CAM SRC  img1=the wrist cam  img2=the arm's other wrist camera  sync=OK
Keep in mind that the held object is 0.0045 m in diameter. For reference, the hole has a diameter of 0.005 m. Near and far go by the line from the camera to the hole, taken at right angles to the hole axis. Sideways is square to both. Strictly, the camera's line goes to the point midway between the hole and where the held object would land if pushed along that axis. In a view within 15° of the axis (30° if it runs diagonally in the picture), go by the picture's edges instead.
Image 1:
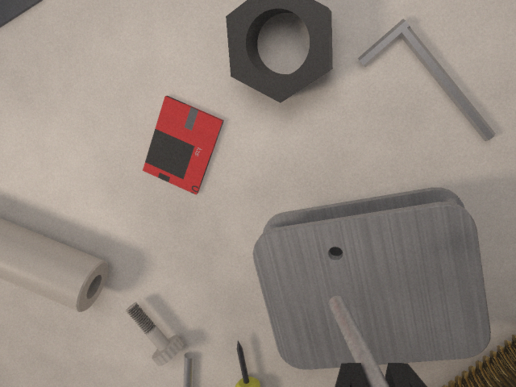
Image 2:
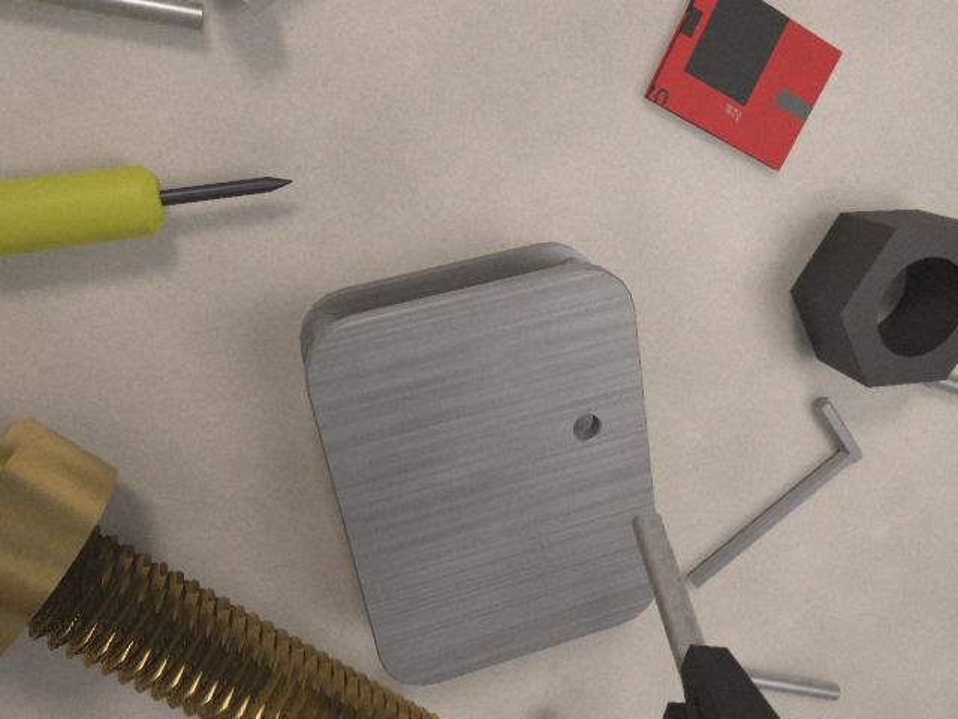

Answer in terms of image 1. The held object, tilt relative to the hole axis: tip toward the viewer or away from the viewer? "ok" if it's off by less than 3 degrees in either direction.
toward
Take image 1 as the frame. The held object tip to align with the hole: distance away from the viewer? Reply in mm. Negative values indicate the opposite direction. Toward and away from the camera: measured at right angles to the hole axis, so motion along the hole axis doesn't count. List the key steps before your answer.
Image 1: tip at x=336, y=302, hole at x=335, y=253
Image 2: tip at x=646, y=521, hole at x=587, y=428
Let g be the gap along the axis, d the offset away from image 1's camera, and s the offset to the right in image 1
s ≈ 2.0 mm
In image 1 it looks 13.5 mm out along the axis: 0.42 g + 0.91 d - 0.01 s = 13.5
In image 2 it looks 15.9 mm out along the axis: 0.54 g - 0.61 d + 0.58 s = 15.9
Solving: g = 29.0 mm, d = 1.5 mm
Answer: -1.5
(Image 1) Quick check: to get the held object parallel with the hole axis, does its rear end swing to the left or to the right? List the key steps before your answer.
Tip at x=336, y=302
30 mm back along its center line: x=376, y=383
If it were straight, that would be at x=328, y=372
The difference has a component of 49.3 px to the right
At about 4.64 px/mm, that's 49.3 / 4.64 = 10.6 mm
Its rear end leans asin(10.6 / 30) = 21° that way, so its tip points to the left
Answer: left
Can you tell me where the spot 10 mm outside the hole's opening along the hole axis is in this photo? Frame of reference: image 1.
x=333, y=266
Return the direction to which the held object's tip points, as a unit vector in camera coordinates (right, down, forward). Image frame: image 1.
[-0.15, -0.38, 0.91]
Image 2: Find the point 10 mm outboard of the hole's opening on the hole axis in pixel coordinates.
x=608, y=452
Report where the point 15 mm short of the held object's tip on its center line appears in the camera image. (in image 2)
x=675, y=609
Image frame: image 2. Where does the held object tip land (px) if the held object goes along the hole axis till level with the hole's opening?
x=577, y=438
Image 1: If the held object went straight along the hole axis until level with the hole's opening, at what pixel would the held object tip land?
x=341, y=258
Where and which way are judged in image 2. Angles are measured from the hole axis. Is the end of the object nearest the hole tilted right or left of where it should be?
right
